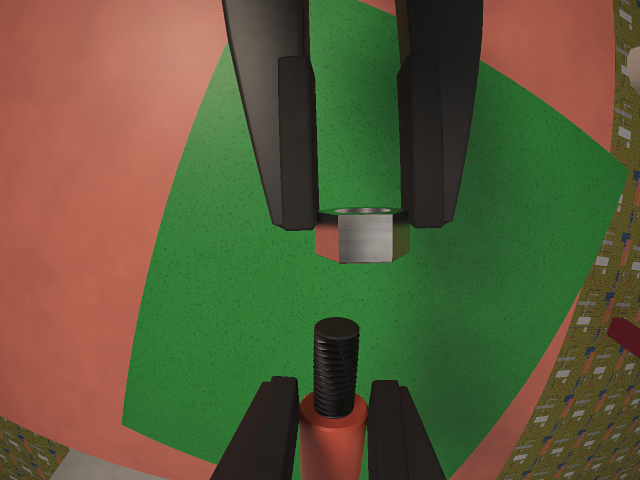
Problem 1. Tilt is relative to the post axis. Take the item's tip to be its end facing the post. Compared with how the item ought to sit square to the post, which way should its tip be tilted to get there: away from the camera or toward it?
Away from the camera
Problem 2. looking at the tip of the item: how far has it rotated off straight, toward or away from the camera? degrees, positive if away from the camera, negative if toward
-4.4°
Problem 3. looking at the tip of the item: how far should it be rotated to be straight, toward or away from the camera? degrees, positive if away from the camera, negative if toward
+4.4°
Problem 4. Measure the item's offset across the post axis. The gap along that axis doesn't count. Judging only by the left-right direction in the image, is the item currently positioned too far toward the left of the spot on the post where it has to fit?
No
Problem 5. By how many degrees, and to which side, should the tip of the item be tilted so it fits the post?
2.9° to the left
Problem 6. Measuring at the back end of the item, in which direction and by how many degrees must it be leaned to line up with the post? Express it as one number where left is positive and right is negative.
-2.9°
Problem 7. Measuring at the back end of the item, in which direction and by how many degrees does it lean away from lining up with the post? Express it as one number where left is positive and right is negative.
+2.9°
